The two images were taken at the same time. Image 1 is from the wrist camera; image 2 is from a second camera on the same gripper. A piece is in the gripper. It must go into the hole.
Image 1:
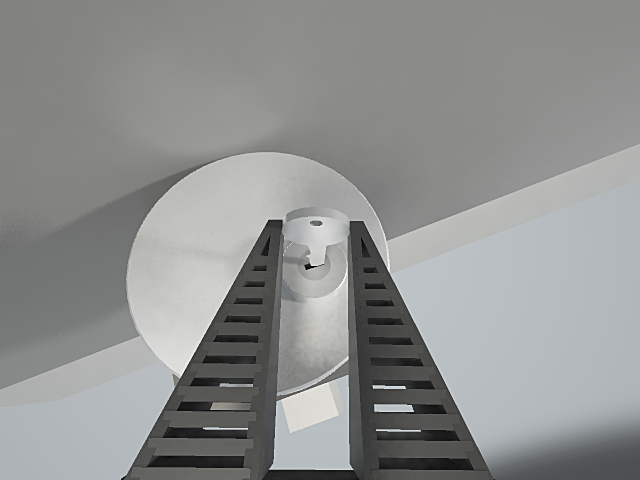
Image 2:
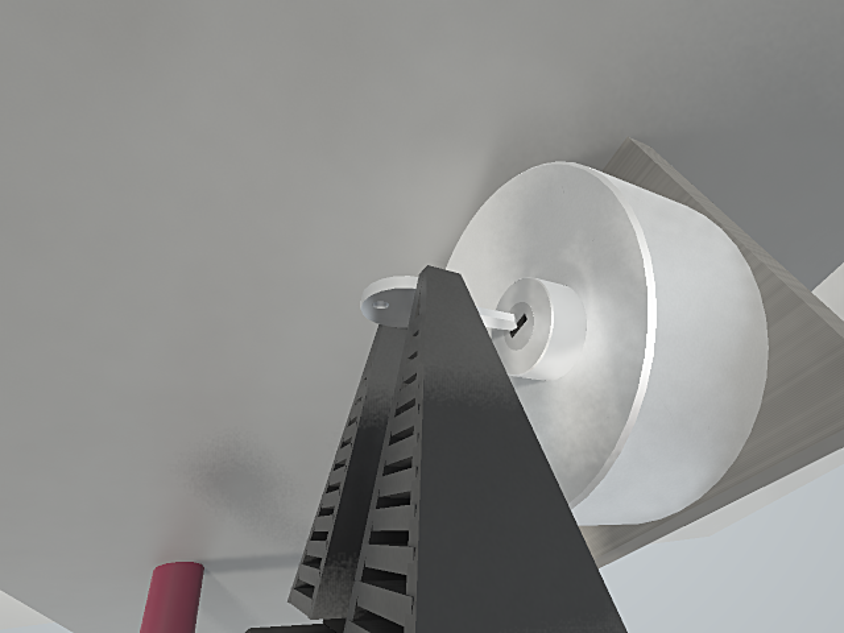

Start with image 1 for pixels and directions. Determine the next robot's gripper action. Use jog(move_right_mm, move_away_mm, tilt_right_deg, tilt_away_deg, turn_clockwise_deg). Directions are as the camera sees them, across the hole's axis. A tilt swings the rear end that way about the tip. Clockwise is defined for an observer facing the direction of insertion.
jog(0.0, 0.0, 0, 0, -20)
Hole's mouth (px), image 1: [314, 264]
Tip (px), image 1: [314, 263]
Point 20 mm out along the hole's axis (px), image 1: [315, 246]
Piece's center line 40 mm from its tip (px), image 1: [316, 219]
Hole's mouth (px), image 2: [518, 326]
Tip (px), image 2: [514, 325]
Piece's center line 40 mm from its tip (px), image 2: [382, 299]
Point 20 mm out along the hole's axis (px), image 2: [457, 314]
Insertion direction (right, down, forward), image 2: [0.90, 0.16, 0.40]
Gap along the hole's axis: 1 mm
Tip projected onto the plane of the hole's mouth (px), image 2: [518, 325]
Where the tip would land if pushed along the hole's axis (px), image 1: [314, 264]
